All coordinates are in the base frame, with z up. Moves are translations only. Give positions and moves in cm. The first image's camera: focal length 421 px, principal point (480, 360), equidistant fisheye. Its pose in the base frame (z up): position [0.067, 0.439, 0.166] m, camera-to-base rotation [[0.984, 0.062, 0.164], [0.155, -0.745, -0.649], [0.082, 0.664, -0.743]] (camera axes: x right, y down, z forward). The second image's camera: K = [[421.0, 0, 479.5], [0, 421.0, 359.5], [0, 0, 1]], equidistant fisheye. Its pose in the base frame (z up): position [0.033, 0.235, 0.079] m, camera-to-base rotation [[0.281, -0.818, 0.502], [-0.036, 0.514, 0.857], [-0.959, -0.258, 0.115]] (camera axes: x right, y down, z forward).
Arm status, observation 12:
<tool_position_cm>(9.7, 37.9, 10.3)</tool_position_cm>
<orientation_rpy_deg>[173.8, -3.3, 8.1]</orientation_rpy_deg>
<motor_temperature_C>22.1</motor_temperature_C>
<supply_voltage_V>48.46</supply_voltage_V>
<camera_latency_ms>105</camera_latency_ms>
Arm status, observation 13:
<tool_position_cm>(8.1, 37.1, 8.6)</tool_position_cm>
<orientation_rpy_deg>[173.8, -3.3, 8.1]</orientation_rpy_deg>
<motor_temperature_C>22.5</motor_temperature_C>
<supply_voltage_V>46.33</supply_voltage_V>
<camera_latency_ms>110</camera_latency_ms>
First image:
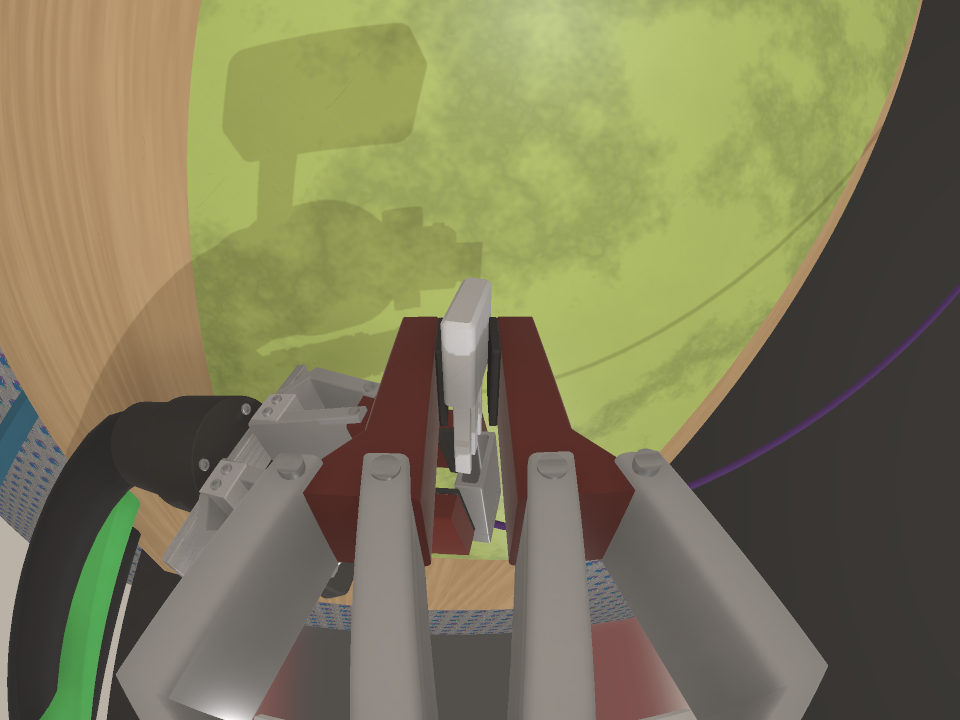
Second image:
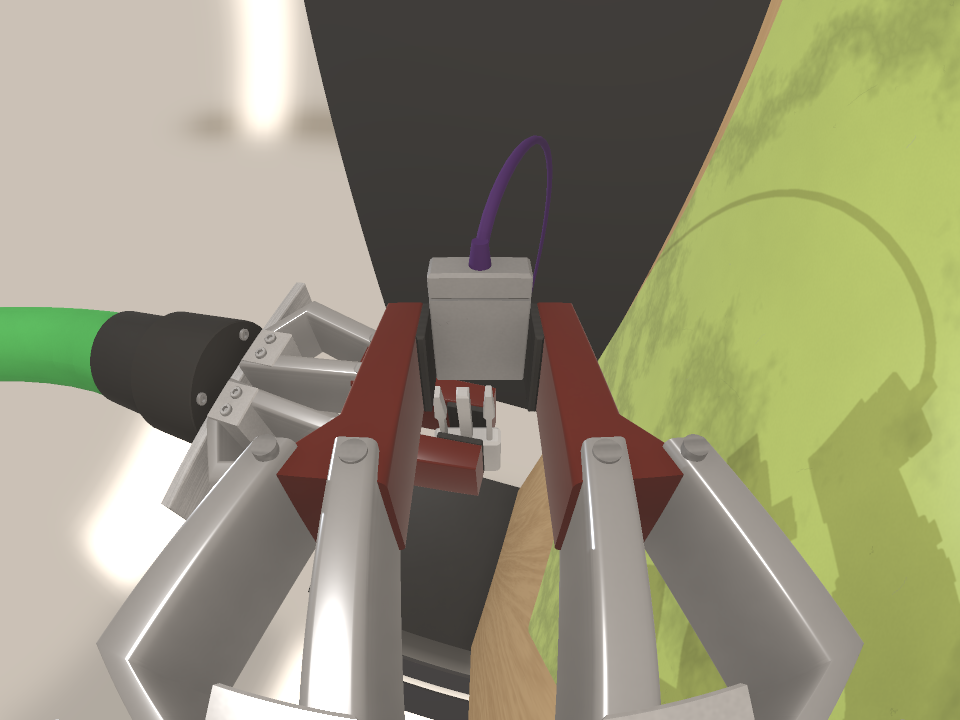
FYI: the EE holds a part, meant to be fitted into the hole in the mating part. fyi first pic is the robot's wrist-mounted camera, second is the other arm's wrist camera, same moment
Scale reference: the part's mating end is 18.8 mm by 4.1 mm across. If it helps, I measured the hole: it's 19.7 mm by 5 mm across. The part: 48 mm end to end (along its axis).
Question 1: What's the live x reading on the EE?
8.1

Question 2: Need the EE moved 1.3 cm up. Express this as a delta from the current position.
(0.0, 0.0, 1.3)

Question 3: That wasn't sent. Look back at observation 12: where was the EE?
(9.7, 37.9, 10.3)

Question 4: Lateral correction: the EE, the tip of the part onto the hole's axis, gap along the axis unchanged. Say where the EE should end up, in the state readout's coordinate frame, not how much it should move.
(8.2, 37.1, 8.1)
